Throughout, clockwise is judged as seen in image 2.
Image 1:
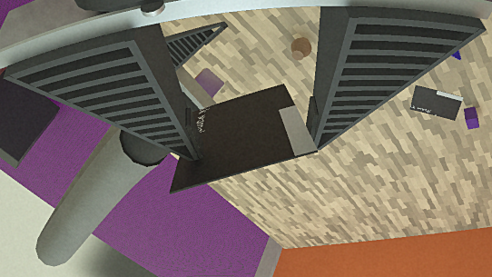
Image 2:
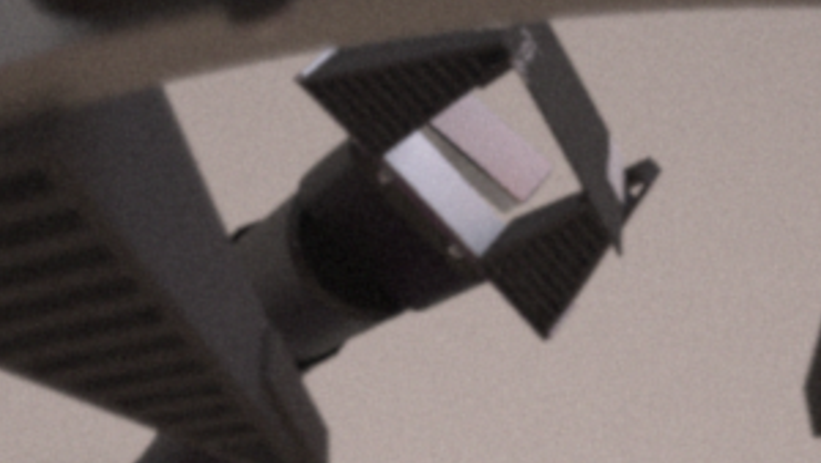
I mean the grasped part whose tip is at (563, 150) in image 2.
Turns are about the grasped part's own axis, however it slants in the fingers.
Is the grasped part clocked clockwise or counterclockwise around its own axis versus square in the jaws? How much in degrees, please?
clockwise, 12°
